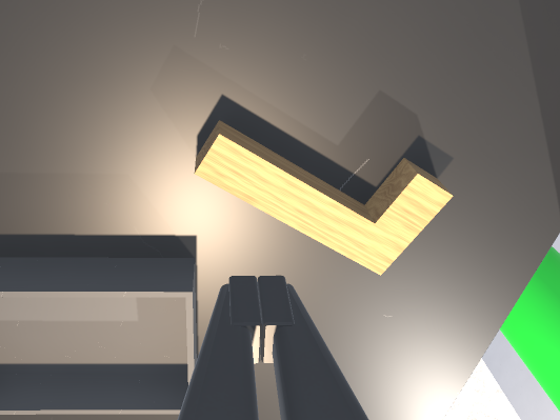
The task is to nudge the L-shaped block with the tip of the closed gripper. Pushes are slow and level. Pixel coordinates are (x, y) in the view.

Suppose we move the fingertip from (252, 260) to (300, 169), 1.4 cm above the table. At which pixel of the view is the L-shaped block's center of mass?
(326, 200)

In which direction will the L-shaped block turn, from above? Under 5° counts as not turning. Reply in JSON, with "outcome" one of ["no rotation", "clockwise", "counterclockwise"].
{"outcome": "clockwise"}
